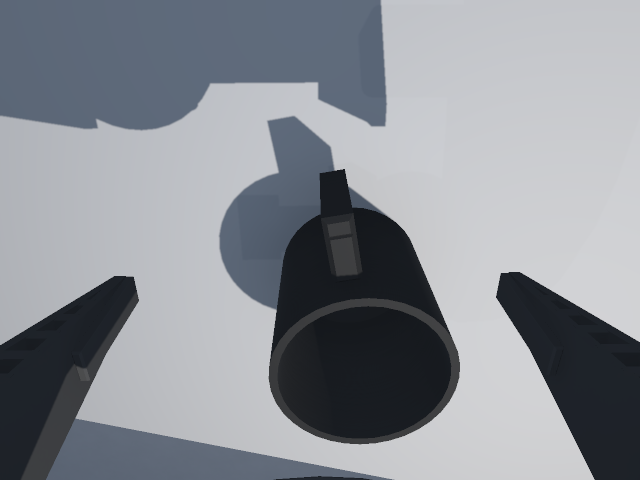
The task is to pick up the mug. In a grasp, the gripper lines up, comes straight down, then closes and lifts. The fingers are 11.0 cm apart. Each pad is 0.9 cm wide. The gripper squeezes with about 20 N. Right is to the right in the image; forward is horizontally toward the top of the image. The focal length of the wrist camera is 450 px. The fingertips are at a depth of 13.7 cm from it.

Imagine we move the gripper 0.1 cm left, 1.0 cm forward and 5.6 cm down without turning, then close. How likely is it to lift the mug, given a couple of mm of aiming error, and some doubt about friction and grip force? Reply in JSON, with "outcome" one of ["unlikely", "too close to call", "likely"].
{"outcome": "too close to call"}

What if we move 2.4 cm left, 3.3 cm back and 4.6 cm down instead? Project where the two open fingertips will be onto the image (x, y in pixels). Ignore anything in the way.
(133, 295) and (390, 292)

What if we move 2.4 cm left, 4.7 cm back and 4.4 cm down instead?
(137, 326) and (388, 323)

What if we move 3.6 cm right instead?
(254, 287) and (614, 284)

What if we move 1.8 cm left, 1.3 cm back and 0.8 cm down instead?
(98, 309) and (428, 306)
